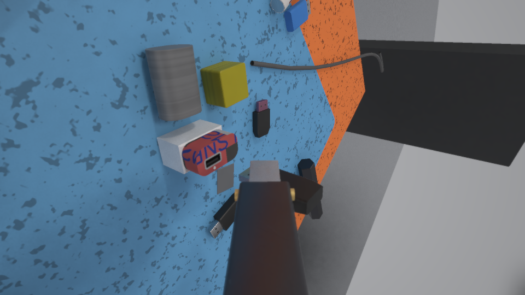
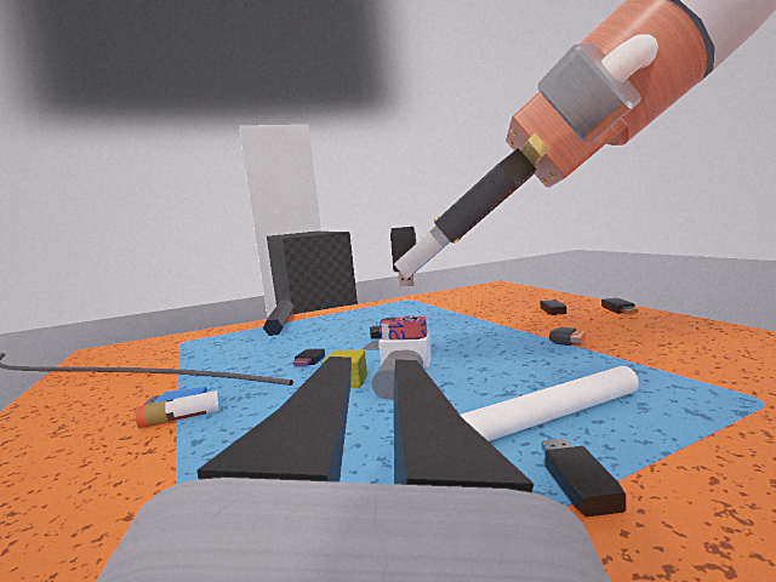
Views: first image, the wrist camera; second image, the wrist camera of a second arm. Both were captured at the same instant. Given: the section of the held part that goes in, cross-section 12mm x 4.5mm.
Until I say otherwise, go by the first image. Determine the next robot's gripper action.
It's lined up and straight, so guide it straight in.
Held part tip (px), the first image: (245, 173)
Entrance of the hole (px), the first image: (213, 160)
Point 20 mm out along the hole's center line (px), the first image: (236, 169)
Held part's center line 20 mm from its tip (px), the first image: (272, 183)
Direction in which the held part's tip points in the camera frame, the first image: [-0.79, -0.24, 0.56]
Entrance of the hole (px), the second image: (409, 318)
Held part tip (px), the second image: (407, 285)
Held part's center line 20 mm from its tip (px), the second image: (405, 260)
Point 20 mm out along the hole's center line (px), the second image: (407, 294)
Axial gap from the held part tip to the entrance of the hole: 27.0 mm
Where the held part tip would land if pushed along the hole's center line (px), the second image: (409, 318)
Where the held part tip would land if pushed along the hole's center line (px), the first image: (213, 160)
